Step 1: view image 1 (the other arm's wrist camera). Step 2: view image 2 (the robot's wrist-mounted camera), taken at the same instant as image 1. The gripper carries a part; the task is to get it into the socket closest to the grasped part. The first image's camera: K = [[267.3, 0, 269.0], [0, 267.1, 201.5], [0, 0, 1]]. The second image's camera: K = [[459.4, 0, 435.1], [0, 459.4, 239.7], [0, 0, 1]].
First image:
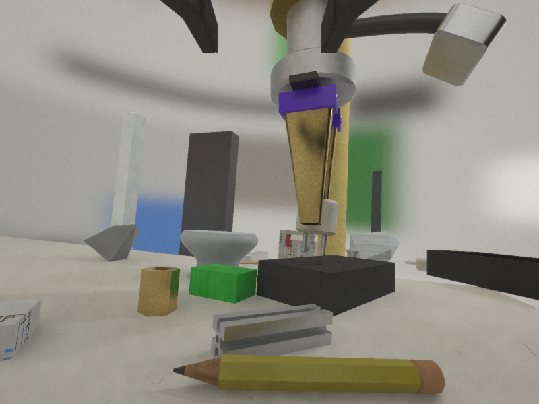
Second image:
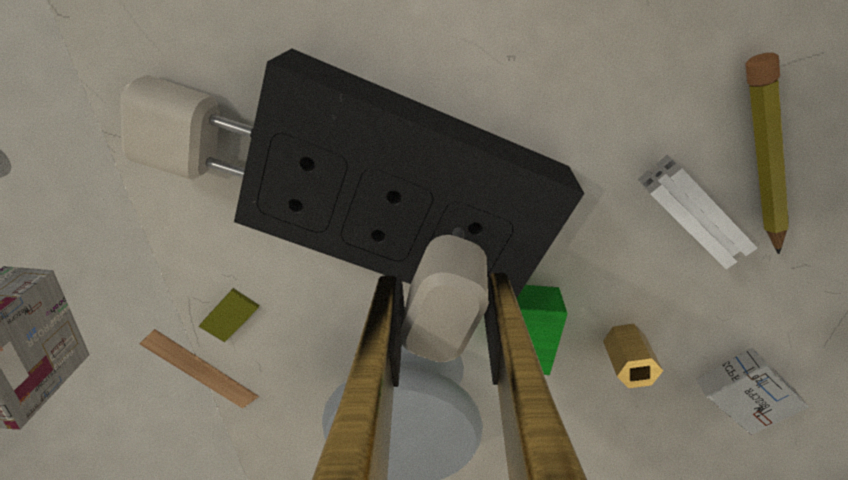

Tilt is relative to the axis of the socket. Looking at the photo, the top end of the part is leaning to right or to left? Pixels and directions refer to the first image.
right

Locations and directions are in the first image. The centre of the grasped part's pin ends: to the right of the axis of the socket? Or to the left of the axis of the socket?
right

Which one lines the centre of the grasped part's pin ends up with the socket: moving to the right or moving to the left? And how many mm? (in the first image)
left, 4 mm

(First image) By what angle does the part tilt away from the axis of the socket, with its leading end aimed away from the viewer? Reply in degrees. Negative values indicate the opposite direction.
-2

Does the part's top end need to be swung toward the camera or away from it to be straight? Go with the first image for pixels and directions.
The top end needs to be swung toward the camera.

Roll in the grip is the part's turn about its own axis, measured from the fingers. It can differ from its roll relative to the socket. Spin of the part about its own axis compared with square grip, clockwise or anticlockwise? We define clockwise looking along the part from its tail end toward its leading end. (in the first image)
clockwise

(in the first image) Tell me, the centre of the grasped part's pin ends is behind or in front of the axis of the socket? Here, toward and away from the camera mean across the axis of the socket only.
behind
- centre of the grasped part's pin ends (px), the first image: (312, 253)
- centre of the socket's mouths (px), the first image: (308, 262)
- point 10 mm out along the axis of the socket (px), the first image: (308, 250)
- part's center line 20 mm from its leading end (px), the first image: (315, 230)
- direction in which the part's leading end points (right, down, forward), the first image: [-0.13, 0.99, -0.11]
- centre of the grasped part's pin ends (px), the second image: (449, 251)
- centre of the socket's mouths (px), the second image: (465, 247)
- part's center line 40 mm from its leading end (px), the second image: (443, 312)
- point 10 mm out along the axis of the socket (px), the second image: (465, 260)
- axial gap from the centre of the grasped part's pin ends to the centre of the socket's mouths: 7 mm
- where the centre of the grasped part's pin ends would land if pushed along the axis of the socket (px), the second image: (449, 242)
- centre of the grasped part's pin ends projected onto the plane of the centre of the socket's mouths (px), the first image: (312, 261)

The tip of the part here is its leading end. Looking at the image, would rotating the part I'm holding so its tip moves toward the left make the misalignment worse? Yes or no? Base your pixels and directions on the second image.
No

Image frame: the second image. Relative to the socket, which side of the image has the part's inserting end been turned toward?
Right
